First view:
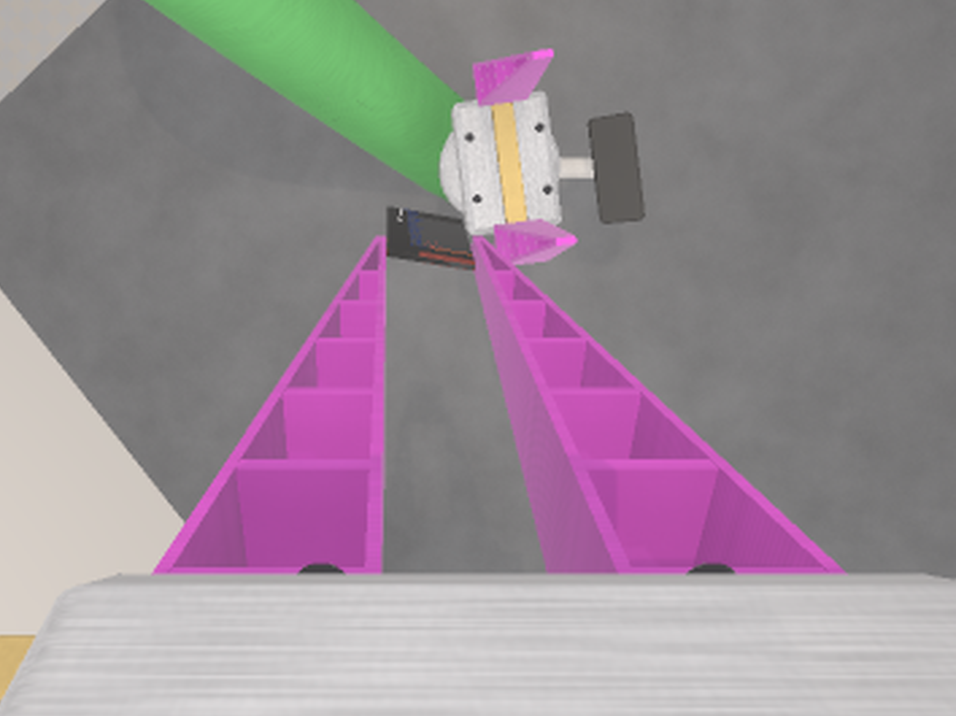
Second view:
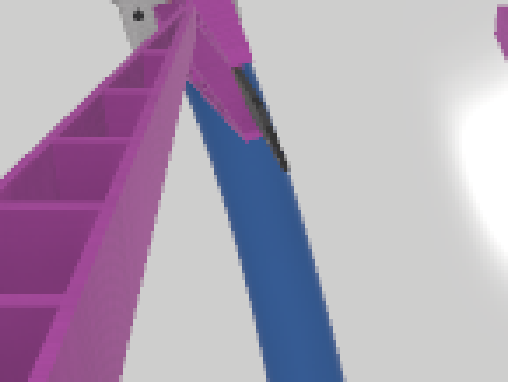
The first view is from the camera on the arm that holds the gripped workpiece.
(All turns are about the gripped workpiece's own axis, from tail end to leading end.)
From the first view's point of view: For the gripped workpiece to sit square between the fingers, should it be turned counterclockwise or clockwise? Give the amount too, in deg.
counterclockwise, 10°

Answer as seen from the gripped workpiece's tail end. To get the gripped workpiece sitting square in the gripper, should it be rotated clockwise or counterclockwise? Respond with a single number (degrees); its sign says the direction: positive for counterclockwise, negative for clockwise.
10

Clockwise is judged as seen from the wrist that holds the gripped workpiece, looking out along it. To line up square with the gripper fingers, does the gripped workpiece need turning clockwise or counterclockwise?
counterclockwise

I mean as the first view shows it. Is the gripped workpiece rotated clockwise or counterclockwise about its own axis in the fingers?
clockwise
